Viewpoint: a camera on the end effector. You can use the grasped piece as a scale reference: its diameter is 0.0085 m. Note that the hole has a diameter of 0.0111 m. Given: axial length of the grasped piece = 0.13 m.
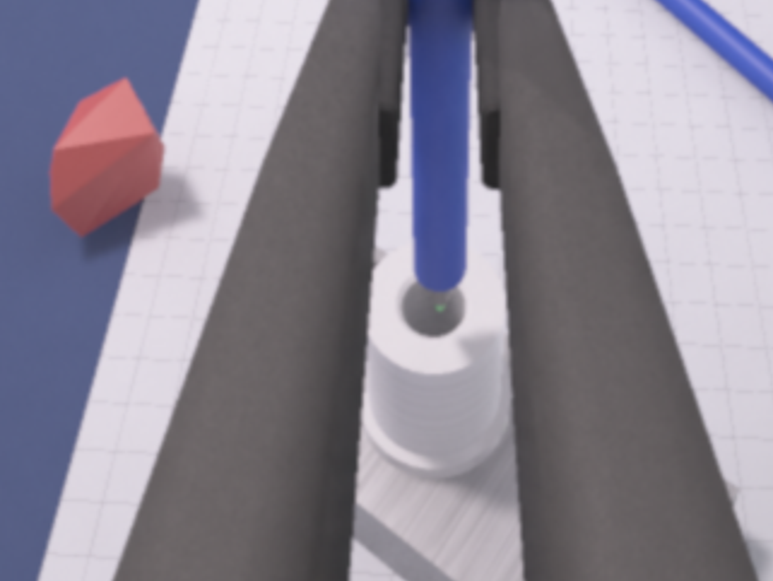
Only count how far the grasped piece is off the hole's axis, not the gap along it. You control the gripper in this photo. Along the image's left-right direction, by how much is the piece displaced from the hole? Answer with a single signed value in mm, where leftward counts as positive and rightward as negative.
-1 mm

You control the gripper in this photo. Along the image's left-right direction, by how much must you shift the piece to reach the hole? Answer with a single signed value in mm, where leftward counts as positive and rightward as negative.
+1 mm

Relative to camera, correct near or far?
Far

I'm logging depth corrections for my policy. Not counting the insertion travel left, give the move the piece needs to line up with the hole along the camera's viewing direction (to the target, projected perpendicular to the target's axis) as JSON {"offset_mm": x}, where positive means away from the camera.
{"offset_mm": 5}

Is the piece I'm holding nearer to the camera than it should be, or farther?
It's nearer than it should be.
